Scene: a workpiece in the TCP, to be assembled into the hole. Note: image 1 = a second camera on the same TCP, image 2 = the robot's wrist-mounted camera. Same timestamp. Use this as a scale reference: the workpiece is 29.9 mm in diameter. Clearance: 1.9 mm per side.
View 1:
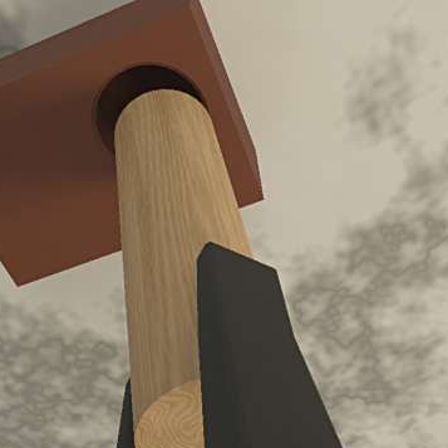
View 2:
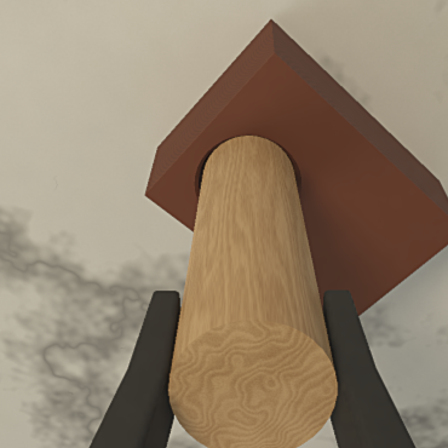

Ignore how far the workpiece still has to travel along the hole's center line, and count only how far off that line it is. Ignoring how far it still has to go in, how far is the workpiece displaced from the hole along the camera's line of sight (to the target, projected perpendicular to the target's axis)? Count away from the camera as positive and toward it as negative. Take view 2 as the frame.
-5 mm

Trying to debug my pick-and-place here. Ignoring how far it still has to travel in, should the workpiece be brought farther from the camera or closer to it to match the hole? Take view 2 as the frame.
Farther

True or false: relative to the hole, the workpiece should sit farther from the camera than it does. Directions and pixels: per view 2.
True

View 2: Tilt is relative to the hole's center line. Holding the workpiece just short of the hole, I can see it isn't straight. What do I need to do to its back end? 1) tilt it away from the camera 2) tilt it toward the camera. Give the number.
1

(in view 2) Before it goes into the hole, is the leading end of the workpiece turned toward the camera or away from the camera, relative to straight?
away

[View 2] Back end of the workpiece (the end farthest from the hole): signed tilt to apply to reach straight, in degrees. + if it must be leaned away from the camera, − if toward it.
8°
